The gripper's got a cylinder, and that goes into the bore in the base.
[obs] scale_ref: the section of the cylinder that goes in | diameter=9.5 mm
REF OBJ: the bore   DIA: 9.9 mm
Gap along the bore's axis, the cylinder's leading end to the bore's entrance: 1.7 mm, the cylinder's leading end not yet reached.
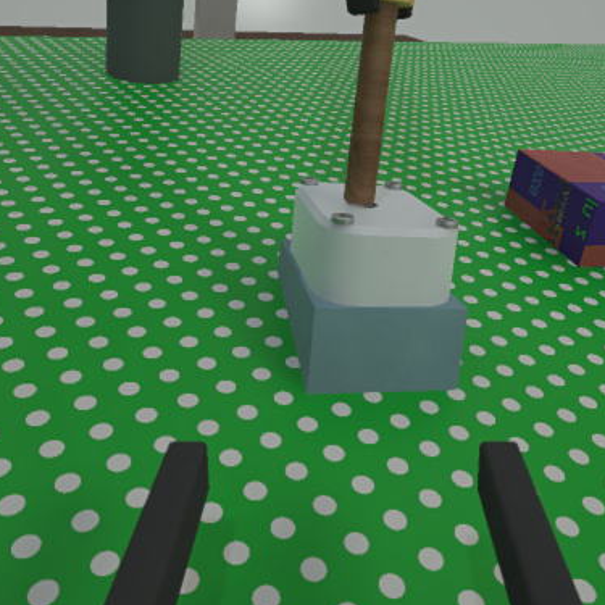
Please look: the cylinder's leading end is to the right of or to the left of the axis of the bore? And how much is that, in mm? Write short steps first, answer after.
Tip at (358, 201), bore at (362, 203)
Gap along the axis ≈ 1.7 mm
Pushed straight in, it lands at (358, 206)
Its miss has a component of 3.8 px left
Scale that way ≈ 3.28 px/mm
Offset = 3.8 / 3.28 = 1.2 mm
Final answer: left, 1.2 mm

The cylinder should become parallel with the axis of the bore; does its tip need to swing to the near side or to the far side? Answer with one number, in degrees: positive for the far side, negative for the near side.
2

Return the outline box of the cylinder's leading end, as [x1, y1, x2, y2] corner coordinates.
[344, 198, 372, 204]

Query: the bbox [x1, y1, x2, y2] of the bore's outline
[346, 200, 378, 207]

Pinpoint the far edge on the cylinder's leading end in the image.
(359, 199)

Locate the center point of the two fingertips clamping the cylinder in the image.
(381, 17)

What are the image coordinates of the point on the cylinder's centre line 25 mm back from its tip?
(368, 118)

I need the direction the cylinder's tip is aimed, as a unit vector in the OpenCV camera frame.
[-0.11, 0.98, 0.14]

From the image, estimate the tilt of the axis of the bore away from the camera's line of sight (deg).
77°
